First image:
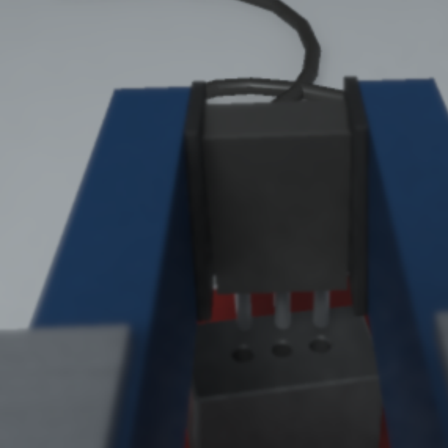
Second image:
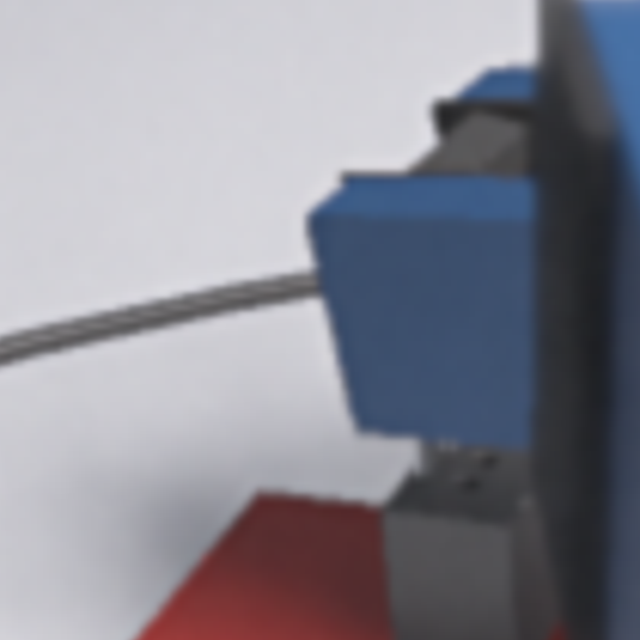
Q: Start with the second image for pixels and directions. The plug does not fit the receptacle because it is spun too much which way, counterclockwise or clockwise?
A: clockwise

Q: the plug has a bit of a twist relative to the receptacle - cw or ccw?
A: cw

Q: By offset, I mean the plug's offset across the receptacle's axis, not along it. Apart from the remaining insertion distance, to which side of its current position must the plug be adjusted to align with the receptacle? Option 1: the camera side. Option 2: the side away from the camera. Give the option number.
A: 1

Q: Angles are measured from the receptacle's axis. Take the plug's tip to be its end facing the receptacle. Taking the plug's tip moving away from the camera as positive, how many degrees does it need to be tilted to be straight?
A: -7°

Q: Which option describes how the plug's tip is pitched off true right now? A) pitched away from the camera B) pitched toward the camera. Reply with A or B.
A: A

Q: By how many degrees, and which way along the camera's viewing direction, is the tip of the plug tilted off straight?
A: 7° away from the camera

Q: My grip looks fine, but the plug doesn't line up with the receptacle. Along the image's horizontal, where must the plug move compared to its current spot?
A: To the right of it.

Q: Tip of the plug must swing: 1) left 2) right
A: 2

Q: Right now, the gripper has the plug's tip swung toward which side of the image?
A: Left
